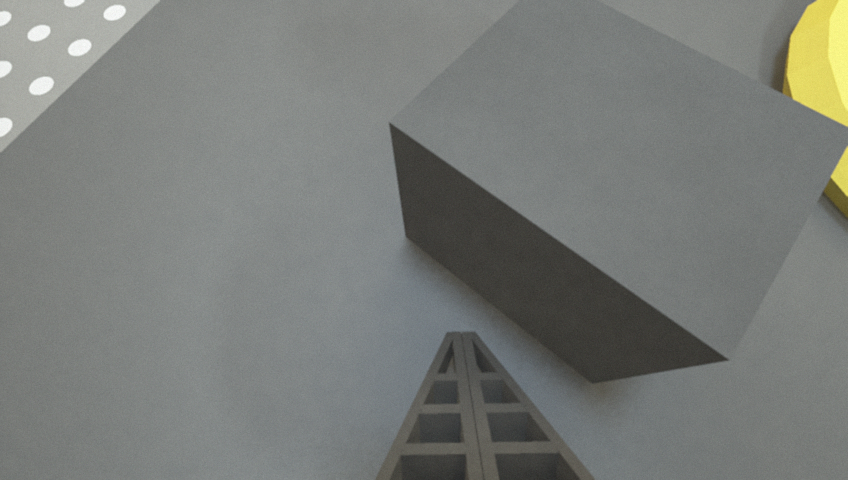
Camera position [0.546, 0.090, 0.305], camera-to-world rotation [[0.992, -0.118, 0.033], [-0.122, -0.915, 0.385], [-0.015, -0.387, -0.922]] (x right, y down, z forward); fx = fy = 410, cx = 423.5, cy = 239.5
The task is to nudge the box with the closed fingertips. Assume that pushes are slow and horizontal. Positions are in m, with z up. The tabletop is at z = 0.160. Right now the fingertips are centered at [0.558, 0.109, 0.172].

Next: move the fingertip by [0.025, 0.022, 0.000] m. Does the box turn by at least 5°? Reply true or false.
false
